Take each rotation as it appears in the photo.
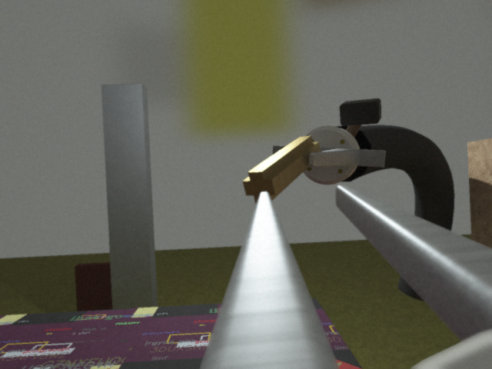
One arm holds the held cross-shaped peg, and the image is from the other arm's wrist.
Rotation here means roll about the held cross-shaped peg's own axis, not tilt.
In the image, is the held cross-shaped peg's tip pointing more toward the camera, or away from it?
toward
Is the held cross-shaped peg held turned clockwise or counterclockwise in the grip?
counterclockwise
